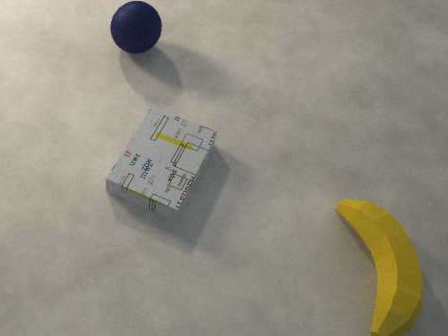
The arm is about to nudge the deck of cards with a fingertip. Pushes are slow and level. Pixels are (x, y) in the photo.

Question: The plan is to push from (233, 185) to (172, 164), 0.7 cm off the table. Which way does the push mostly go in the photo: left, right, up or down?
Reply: left

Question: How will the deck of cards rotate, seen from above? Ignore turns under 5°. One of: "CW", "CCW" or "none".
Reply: none
